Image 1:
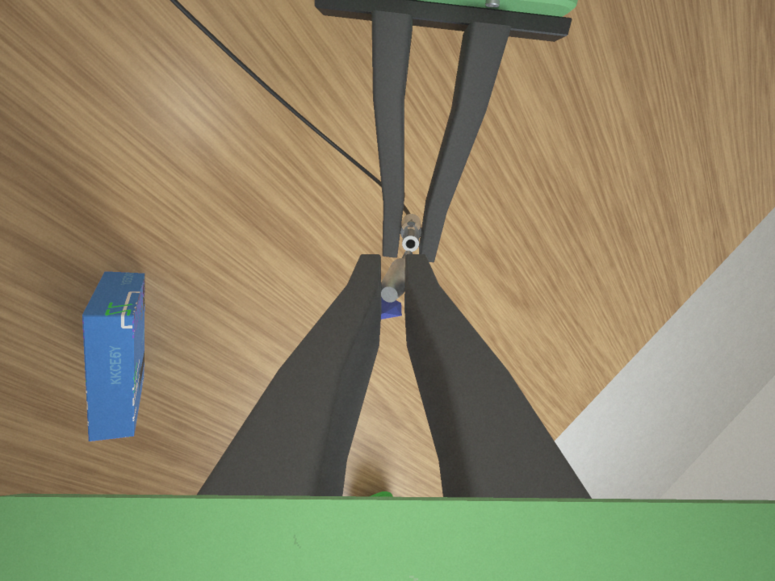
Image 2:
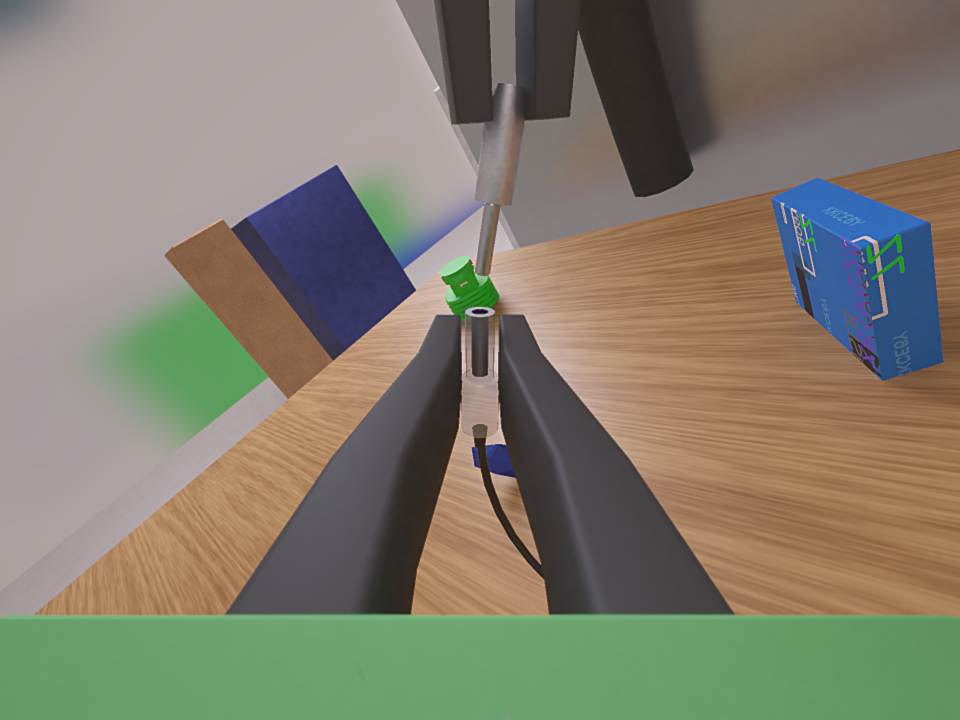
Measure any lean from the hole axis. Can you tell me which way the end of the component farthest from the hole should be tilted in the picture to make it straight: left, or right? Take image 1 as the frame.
Right
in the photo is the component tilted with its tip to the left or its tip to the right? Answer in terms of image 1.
right
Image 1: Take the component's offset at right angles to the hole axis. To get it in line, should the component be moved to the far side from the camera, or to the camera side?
To the camera side, 2 mm.
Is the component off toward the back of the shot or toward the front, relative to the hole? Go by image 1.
Toward the back
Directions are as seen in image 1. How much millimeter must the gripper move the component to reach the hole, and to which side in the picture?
1 mm to the right
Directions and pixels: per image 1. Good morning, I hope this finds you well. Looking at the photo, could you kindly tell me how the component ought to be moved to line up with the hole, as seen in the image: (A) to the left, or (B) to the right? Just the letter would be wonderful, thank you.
B
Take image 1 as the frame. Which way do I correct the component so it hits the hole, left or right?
right
